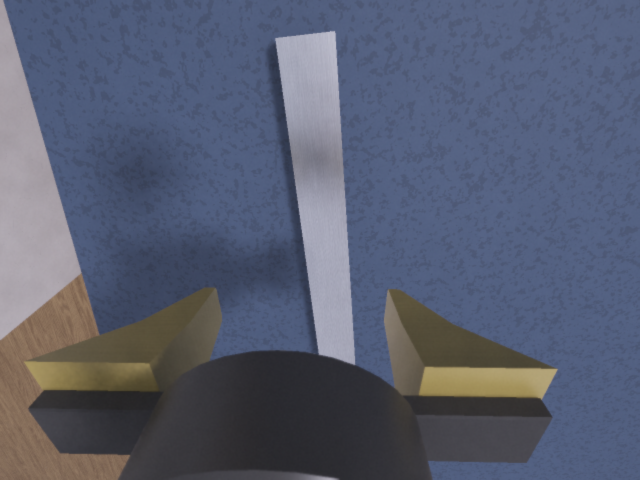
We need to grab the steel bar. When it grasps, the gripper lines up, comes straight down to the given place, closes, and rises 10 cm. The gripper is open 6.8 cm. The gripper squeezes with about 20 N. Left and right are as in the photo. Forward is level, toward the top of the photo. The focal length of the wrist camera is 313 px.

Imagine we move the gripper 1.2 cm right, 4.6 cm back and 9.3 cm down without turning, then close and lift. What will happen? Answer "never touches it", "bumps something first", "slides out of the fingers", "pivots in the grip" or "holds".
holds

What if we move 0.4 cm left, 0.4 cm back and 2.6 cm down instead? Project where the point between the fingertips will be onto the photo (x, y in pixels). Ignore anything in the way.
(298, 274)

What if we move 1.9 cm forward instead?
(300, 266)

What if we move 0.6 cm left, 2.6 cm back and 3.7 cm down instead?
(296, 295)

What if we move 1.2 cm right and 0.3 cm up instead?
(332, 308)
